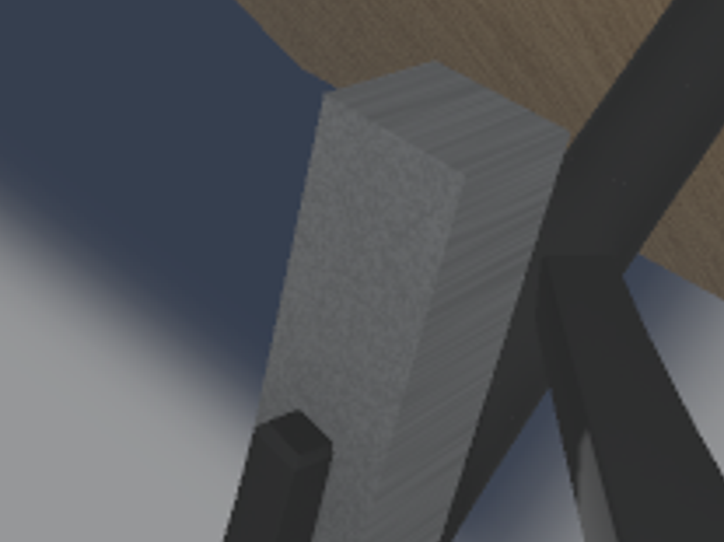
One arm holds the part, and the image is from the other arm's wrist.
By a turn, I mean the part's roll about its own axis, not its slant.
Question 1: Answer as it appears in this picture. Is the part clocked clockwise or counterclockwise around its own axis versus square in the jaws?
counterclockwise
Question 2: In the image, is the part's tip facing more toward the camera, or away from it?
toward
